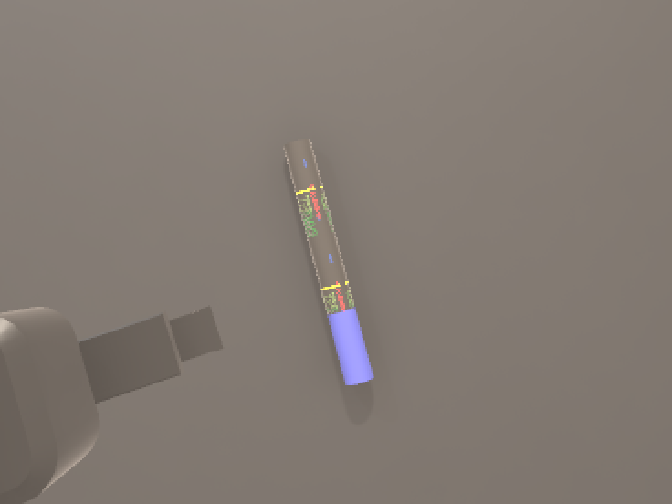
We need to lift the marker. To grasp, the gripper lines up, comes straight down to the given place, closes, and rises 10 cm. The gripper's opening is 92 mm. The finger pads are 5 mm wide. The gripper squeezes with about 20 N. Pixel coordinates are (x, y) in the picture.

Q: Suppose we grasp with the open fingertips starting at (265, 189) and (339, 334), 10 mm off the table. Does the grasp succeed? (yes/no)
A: no
